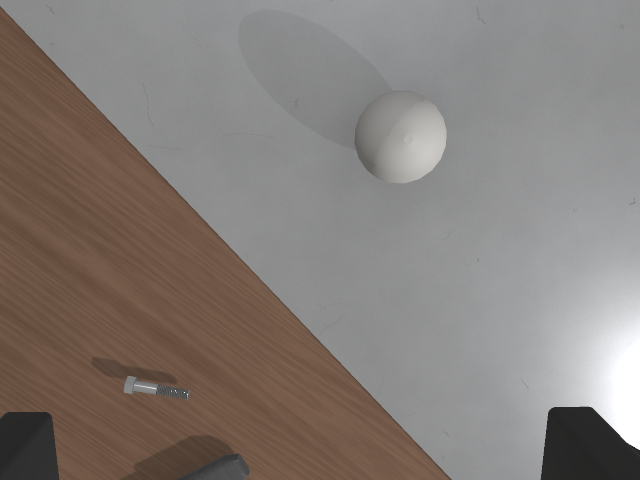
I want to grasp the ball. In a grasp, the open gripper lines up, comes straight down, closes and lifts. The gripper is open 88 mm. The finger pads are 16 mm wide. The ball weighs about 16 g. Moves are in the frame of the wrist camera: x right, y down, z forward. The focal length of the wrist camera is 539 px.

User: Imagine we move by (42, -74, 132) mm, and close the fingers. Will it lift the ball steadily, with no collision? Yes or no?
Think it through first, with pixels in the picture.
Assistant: Open fingertips: (307, 158) and (512, 159)
Their height above the table: 10 mm
Way in: clear.
The fingers overlap it by 27 mm from their tips.
Width at the pads: 36 mm
Once gripped, the pads press on it head-on.
Weight: about 16 g
Center of mass: (399, 137), 9 mm horizontally from the middle of where it's gripped
The pads can hold that.
Answer: Yes
